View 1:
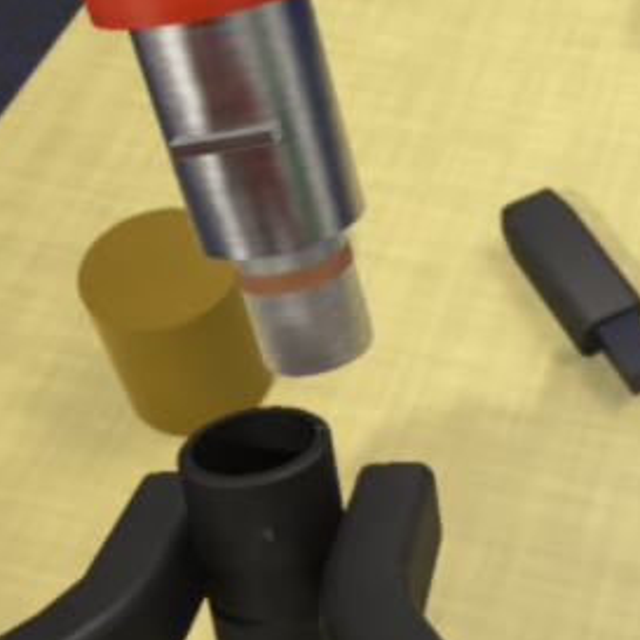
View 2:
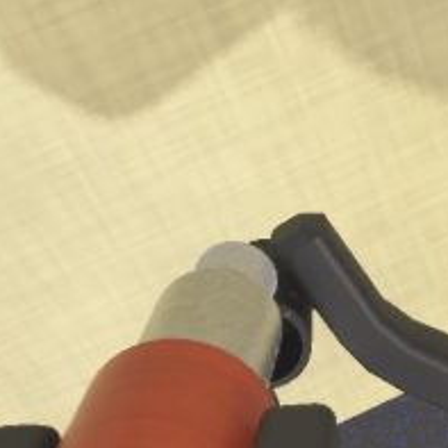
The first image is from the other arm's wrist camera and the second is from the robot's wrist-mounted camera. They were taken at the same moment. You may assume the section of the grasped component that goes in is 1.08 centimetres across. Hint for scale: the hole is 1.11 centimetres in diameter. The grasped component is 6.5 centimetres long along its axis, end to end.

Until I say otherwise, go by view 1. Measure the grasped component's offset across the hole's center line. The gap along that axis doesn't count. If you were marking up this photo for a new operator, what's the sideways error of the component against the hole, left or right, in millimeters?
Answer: Right, 7 mm

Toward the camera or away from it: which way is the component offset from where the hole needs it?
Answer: Away

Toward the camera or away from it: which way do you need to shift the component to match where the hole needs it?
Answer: Toward

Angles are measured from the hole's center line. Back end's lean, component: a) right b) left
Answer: b

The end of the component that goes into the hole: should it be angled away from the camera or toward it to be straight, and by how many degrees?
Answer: Away from the camera, 2°
